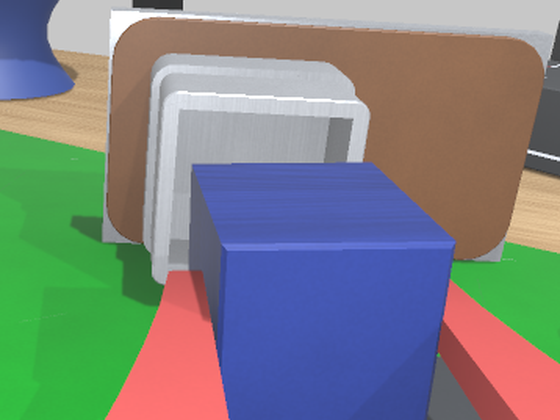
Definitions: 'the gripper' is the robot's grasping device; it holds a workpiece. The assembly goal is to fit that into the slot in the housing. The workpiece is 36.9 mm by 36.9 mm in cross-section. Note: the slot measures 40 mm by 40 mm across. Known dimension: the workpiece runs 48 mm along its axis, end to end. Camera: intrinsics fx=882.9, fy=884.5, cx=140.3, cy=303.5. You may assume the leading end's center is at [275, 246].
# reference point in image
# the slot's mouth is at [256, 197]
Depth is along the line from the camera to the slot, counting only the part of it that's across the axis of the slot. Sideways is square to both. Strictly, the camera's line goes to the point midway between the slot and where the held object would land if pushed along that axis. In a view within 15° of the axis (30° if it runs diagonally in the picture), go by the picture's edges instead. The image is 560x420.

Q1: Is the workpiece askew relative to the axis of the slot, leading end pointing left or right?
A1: Left
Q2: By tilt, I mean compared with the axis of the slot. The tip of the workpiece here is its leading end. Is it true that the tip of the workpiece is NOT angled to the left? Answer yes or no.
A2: no
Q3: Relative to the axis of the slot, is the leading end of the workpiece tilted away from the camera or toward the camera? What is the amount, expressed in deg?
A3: Toward, 1°
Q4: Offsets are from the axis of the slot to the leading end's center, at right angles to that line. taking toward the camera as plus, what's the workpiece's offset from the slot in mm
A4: -3 mm
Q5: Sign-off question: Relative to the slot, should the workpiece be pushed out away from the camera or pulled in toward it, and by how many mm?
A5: In toward the camera, 3 mm
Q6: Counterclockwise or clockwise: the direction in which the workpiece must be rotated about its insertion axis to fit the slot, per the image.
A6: clockwise
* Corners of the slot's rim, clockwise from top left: [179, 109], [353, 118], [328, 279], [167, 271]
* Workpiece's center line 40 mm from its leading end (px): [318, 330]
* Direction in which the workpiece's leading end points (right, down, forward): [-0.05, -0.41, 0.91]
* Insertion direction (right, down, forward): [0.00, -0.41, 0.91]
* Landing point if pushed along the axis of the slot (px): [260, 208]
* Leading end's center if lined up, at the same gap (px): [271, 234]
